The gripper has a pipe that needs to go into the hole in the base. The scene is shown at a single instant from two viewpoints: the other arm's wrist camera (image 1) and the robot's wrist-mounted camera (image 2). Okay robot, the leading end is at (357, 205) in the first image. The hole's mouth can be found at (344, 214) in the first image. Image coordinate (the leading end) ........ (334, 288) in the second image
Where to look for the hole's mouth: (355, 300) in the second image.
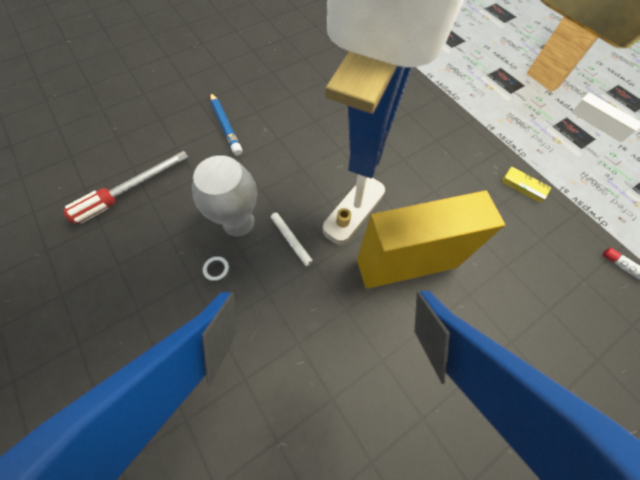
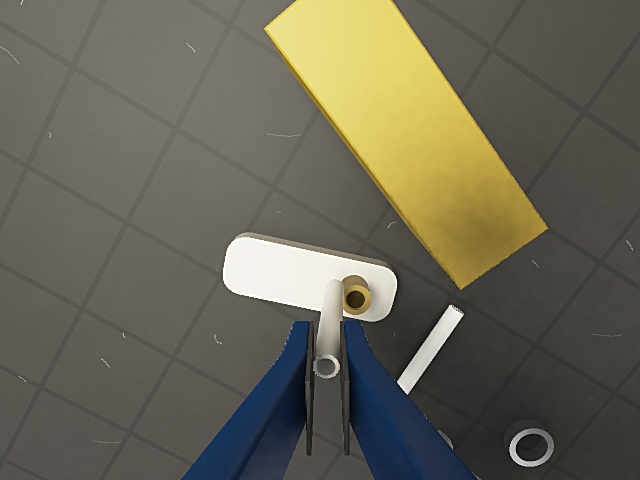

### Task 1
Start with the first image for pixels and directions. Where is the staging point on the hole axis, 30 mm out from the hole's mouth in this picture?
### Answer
(347, 196)
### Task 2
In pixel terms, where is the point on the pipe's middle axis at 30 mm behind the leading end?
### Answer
(361, 184)
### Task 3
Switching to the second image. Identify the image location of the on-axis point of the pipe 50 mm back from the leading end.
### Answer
(328, 345)
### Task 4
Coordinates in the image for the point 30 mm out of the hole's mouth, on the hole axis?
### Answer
(360, 327)
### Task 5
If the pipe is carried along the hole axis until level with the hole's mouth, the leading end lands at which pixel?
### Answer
(334, 281)
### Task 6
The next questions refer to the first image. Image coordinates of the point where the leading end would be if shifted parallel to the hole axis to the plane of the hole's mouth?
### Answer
(356, 209)
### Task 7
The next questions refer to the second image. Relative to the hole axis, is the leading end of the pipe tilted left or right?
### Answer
right
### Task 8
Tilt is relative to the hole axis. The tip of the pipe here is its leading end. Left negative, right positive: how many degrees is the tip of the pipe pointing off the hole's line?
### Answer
4°
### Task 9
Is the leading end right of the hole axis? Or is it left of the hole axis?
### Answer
left
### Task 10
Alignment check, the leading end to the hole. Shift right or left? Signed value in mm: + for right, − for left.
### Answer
8.3
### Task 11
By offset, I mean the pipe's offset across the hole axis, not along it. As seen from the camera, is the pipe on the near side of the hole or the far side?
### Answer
near
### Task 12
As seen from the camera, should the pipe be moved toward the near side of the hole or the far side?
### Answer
far
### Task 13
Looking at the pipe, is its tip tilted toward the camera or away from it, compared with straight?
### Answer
toward
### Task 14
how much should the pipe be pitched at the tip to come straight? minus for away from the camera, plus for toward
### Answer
-2°
